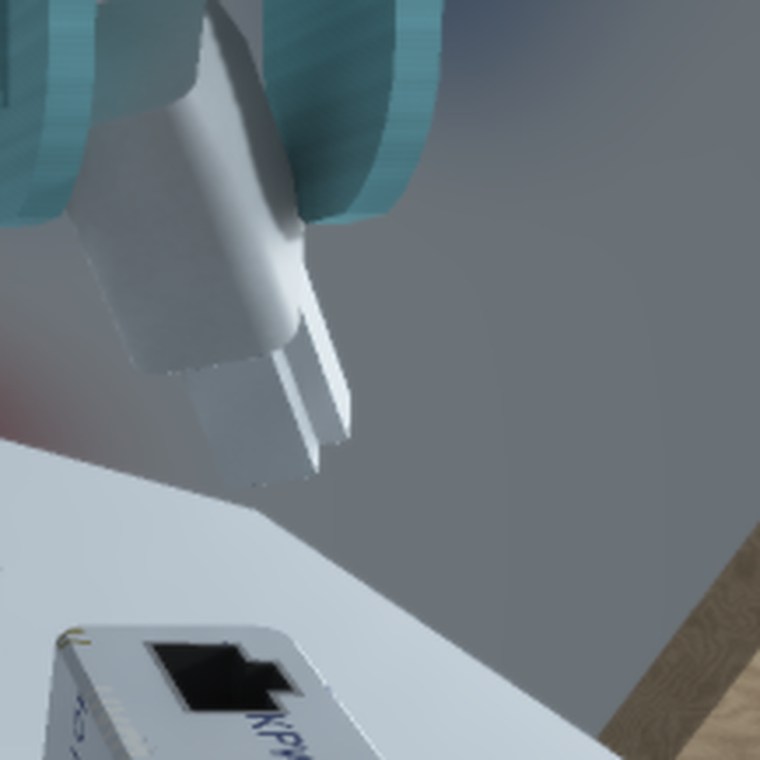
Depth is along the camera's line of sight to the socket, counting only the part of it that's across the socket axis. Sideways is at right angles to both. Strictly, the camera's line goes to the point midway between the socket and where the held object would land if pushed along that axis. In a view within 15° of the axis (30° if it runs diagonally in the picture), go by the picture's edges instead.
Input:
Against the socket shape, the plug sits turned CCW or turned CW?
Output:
CW

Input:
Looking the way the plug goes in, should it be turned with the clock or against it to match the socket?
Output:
Against it

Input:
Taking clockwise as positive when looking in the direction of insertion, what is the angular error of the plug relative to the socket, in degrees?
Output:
21°

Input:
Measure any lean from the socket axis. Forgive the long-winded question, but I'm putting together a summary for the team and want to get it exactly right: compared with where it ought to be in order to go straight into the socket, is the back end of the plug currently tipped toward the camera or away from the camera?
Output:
Toward

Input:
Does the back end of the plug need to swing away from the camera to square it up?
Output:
Yes

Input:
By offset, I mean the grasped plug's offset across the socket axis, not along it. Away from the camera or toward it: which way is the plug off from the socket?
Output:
away

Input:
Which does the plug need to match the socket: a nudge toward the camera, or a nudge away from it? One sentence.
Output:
It needs a nudge toward the camera.

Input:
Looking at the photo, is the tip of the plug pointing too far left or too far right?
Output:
It's pointing too far right.

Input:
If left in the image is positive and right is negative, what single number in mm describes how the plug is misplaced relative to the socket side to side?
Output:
-2.1 mm

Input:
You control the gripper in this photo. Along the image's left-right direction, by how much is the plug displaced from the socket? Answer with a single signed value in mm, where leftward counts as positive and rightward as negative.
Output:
-2.1 mm

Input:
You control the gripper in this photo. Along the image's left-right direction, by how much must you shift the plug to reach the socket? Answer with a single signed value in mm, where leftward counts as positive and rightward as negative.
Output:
+2.1 mm
